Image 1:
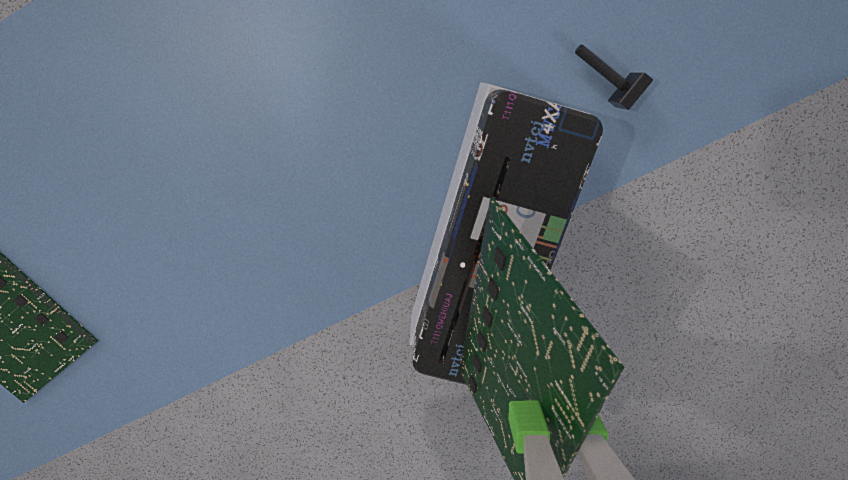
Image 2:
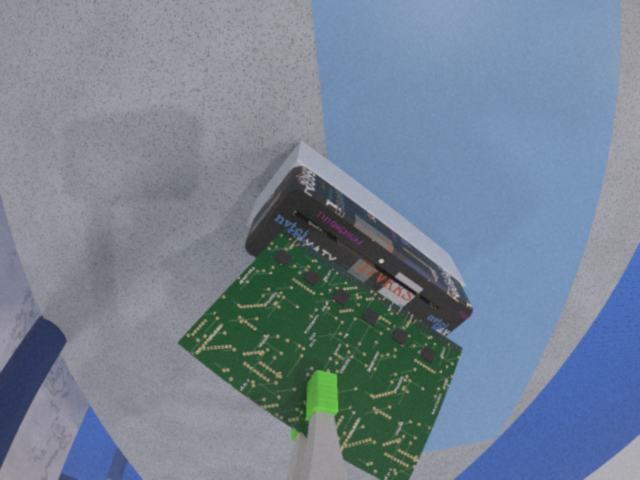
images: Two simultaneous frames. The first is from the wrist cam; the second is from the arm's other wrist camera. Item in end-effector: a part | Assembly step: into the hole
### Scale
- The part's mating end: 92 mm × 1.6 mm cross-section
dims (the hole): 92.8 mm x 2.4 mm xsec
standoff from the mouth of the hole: 21 mm
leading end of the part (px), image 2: (374, 290)
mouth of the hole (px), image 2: (375, 266)
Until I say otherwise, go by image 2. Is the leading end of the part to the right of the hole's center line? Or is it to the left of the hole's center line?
left
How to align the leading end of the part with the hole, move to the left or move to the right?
right
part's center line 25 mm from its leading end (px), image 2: (347, 336)
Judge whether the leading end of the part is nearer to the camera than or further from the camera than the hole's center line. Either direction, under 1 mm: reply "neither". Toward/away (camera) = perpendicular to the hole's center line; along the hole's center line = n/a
nearer
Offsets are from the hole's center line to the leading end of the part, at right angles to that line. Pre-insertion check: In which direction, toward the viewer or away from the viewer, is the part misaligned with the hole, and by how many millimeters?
Toward the viewer, 3 mm
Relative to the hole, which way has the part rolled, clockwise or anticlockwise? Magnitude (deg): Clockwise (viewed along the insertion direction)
17° anticlockwise
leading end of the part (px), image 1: (473, 297)
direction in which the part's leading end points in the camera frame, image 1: [-0.35, -0.64, 0.68]
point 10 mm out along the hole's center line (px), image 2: (378, 279)
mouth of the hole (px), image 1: (472, 267)
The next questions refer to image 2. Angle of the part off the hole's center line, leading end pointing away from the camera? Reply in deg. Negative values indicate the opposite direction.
-4
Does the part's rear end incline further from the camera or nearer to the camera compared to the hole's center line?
further
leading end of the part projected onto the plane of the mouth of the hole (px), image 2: (369, 262)
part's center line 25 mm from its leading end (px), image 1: (505, 350)
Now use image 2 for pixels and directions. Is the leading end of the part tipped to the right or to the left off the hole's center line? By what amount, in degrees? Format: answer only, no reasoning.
32° right
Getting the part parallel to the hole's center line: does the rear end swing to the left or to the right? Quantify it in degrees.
32° right
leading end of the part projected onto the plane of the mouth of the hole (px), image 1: (469, 276)
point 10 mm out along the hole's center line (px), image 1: (474, 276)
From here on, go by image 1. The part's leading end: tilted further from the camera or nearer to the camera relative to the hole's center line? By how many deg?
29° nearer
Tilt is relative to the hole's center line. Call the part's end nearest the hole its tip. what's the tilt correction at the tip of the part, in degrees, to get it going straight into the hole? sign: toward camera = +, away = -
-29°
